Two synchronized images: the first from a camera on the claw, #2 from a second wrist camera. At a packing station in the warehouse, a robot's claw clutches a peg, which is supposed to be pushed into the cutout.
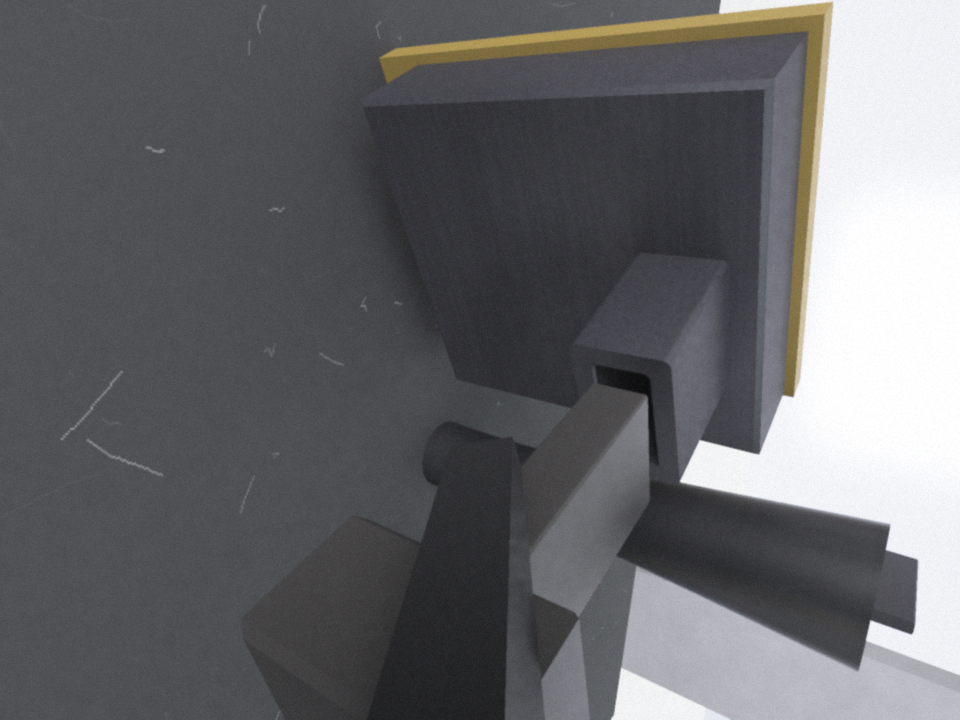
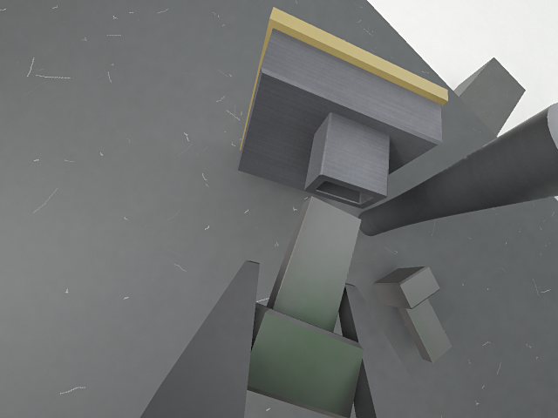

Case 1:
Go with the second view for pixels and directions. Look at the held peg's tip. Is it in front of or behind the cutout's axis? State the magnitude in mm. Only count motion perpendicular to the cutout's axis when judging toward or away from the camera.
6 mm in front

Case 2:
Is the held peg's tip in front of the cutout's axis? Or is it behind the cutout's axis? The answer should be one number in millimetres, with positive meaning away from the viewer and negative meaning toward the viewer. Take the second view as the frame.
-6

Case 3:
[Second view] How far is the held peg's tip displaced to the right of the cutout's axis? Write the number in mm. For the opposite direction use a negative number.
-3

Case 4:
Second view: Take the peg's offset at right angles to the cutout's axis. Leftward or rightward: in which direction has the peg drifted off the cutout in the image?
Leftward

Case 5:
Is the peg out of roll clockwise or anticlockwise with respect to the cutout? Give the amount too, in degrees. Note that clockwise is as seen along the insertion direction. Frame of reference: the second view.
0.0°

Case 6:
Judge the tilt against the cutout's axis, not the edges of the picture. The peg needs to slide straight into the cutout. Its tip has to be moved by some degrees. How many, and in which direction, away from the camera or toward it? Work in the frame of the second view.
3.5 degrees, toward the camera.

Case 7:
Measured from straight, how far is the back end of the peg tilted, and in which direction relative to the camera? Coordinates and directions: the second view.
3.5°, toward the camera

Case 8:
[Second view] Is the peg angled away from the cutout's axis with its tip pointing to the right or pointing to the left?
Right

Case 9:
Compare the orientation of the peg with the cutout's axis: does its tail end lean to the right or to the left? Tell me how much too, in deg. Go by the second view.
8.4° left

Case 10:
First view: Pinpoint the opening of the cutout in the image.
(626, 417)

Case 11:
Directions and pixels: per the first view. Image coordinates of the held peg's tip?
(621, 444)

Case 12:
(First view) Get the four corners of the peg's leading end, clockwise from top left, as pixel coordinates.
(592, 382), (647, 395), (649, 502), (599, 486)

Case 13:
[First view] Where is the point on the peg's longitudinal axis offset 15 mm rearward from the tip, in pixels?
(569, 516)

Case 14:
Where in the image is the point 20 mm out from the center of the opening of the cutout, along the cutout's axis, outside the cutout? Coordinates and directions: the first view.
(568, 516)

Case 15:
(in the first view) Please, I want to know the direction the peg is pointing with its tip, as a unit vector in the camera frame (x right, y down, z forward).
[0.56, -0.49, 0.66]

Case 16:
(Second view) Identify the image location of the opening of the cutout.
(343, 193)

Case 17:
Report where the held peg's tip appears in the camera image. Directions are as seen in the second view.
(331, 211)

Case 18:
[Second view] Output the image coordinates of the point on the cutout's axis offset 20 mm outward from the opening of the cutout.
(337, 246)

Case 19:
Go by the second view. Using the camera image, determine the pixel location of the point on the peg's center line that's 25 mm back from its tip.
(309, 285)

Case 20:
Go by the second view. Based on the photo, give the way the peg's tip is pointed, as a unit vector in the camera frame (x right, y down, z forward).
[0.34, -0.87, 0.36]

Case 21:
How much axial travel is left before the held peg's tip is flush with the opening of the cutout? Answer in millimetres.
10 mm

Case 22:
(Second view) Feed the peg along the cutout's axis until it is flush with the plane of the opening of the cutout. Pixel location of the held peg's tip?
(335, 184)

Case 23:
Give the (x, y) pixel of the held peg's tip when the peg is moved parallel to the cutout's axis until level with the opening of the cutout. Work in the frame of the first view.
(649, 396)
